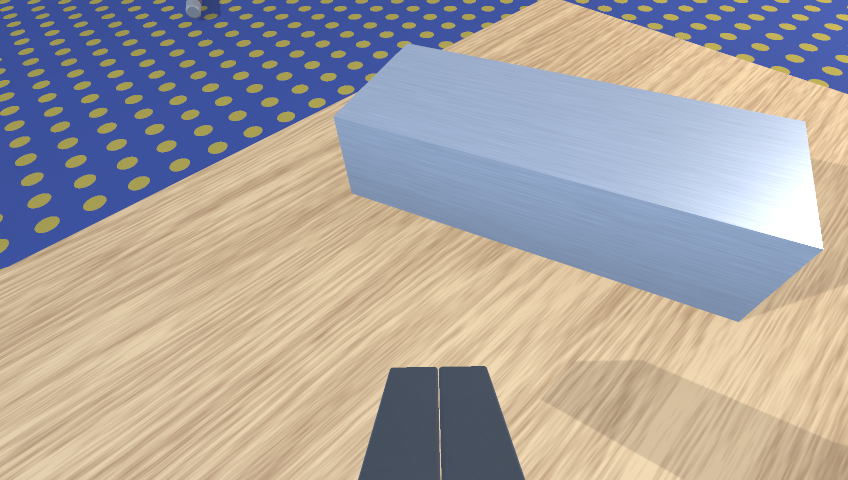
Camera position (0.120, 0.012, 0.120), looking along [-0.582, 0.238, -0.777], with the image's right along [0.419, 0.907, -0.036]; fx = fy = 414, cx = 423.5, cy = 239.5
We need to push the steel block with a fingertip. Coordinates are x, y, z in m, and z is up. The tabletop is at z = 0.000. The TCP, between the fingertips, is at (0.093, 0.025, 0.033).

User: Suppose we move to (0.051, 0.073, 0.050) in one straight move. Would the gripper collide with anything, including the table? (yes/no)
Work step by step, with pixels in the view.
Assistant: Path of the gripper's tip: (438, 391) to (532, 140)
Height above the table: 0.033 m to 0.050 m
Nothing is in the way.
Answer: no

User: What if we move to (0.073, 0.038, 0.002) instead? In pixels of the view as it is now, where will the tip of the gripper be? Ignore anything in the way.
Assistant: (449, 345)

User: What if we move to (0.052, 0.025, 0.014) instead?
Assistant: (378, 286)
